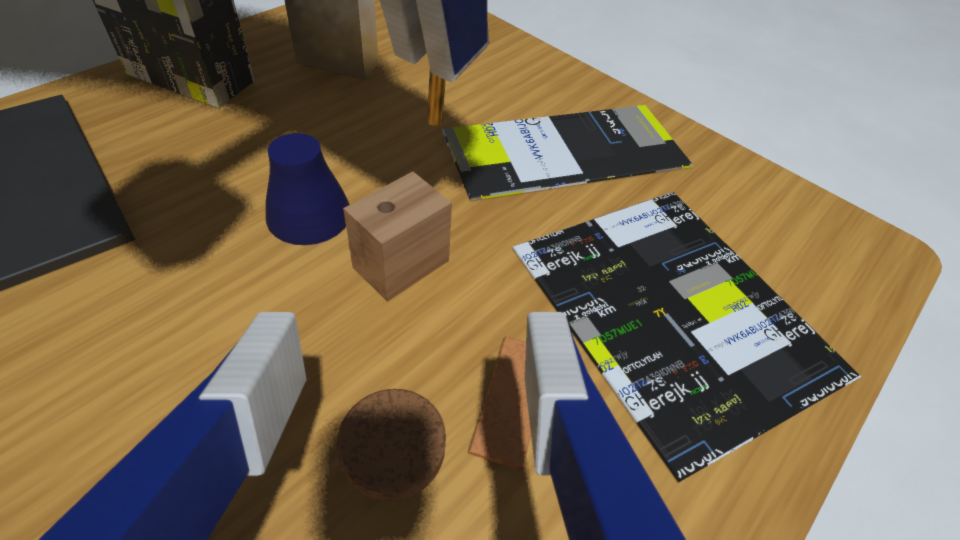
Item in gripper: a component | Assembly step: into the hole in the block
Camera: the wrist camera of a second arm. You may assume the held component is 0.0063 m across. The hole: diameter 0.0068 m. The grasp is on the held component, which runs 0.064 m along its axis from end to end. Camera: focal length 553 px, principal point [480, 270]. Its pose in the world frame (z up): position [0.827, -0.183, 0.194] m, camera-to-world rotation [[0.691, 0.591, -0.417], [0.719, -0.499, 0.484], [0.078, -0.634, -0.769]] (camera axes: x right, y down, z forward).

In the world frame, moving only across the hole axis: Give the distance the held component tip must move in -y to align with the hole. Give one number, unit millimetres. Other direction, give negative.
31.4
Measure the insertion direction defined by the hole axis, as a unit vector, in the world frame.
[0.00, 0.00, -1.00]
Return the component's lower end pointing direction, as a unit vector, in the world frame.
[-0.01, -0.05, -1.00]
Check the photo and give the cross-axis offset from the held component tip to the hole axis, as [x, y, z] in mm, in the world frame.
[7.2, -31.4, 0.0]
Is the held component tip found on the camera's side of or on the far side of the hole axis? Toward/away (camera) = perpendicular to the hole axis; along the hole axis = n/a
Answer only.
far side
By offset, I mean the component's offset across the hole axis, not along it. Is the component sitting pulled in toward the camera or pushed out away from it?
Pushed out away from the camera, 25.2 mm.
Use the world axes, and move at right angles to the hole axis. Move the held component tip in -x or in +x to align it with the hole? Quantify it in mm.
7.2 mm +x
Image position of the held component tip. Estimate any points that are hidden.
[434, 122]
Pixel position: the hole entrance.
[386, 206]
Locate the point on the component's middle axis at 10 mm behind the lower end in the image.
[436, 100]
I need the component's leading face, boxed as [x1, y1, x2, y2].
[428, 118, 440, 126]
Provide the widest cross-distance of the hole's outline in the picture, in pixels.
17
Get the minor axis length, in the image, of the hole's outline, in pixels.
12
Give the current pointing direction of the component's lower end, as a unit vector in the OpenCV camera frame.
[-0.12, 0.65, 0.75]
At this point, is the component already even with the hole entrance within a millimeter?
no
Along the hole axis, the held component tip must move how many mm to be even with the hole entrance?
22.1 mm
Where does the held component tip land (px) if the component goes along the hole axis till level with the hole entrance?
[433, 165]
